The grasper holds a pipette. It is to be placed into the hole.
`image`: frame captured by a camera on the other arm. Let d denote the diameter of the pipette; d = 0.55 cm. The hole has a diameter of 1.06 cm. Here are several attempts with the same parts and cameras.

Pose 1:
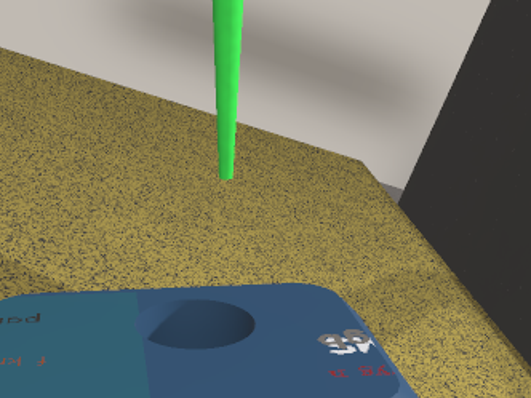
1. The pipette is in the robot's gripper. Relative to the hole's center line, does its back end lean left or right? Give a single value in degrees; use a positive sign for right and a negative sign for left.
-1
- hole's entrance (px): (194,322)

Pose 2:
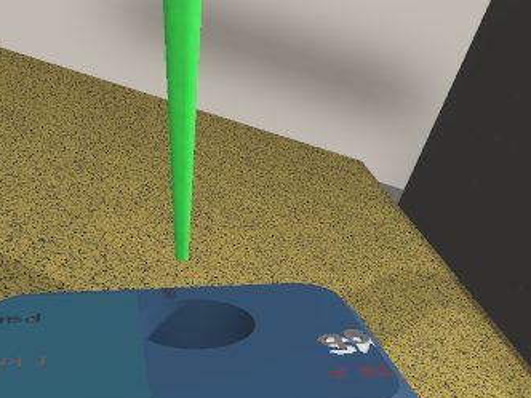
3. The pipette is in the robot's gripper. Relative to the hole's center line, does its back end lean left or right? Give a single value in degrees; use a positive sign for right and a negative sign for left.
0
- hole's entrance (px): (194,322)

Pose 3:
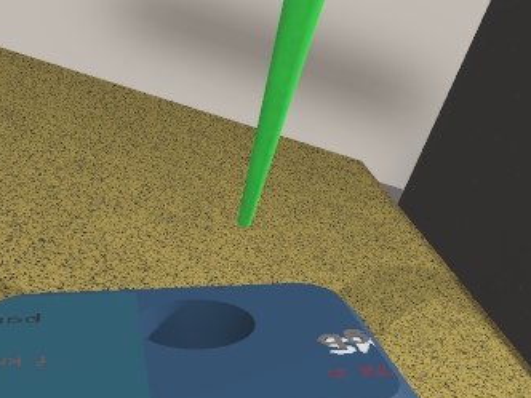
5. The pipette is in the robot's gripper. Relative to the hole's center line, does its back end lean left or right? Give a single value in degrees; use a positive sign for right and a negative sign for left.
+11
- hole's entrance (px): (194,322)

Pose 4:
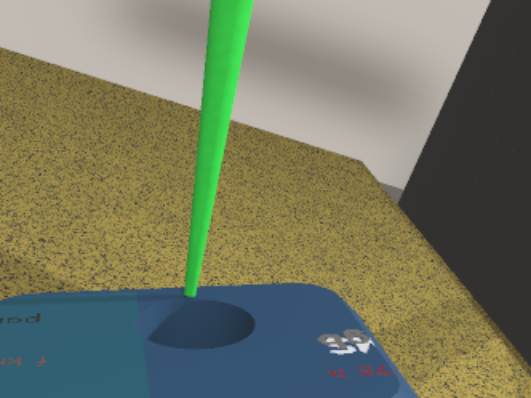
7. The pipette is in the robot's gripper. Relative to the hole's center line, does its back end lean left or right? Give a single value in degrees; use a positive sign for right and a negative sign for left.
+7
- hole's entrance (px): (194,322)

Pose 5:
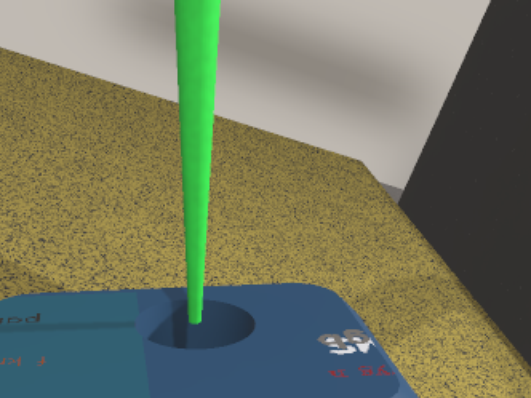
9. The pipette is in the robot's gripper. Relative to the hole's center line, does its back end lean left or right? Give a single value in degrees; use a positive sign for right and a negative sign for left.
0
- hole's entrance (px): (194,322)

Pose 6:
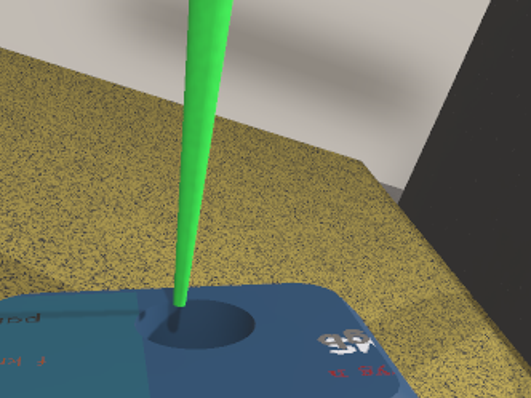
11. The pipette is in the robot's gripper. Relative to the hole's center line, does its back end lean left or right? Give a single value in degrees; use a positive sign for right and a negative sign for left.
+6
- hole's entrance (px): (194,322)

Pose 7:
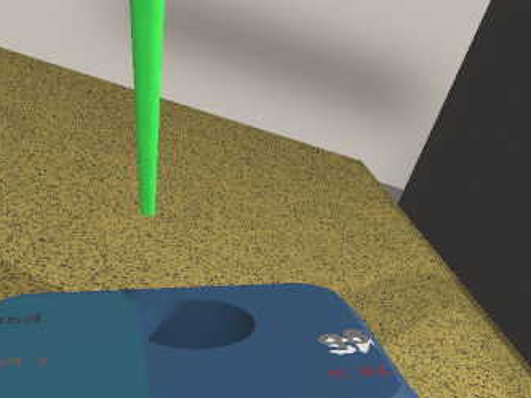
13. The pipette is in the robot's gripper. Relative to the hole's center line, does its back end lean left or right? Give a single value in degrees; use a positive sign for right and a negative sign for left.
+1
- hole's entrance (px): (194,322)

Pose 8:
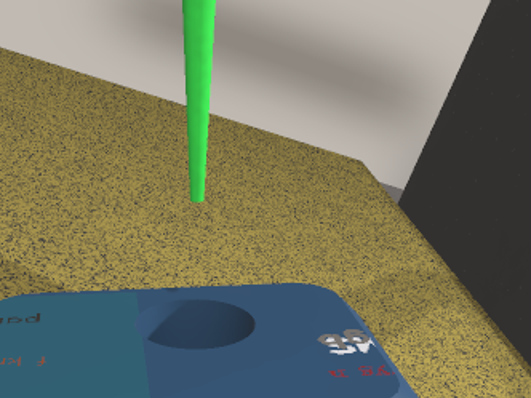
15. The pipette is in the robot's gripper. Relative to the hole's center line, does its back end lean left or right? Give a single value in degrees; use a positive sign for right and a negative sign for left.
0
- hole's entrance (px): (194,322)
